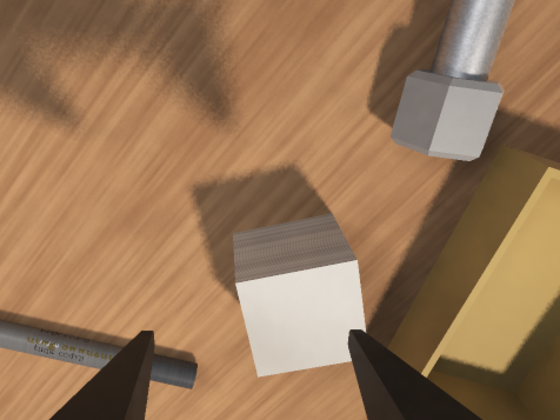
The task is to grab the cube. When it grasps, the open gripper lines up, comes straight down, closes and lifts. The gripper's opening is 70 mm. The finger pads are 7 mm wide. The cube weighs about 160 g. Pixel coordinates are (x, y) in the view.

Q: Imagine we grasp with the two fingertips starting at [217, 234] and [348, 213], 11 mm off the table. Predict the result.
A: It's held firmly, and lifts cleanly.
